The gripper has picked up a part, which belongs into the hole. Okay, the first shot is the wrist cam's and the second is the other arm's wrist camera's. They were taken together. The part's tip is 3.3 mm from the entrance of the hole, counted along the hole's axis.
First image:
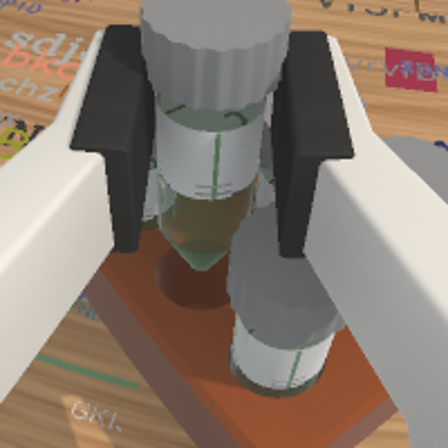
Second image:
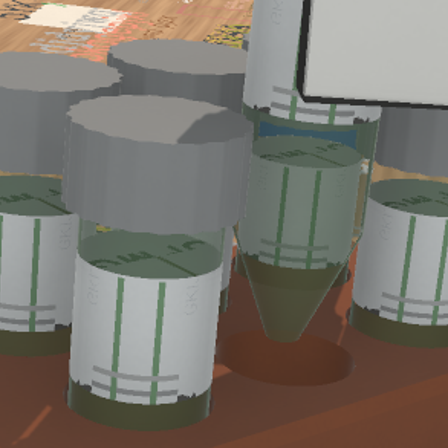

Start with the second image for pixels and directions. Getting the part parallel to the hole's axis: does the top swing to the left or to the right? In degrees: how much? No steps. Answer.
1° left
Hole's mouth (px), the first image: (201, 273)
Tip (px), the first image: (201, 262)
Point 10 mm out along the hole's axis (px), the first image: (202, 248)
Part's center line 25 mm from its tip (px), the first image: (205, 194)
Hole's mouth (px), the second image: (285, 356)
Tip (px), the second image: (282, 336)
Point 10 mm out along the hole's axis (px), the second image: (292, 294)
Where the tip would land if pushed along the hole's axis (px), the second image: (279, 356)
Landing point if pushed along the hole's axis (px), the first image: (200, 270)
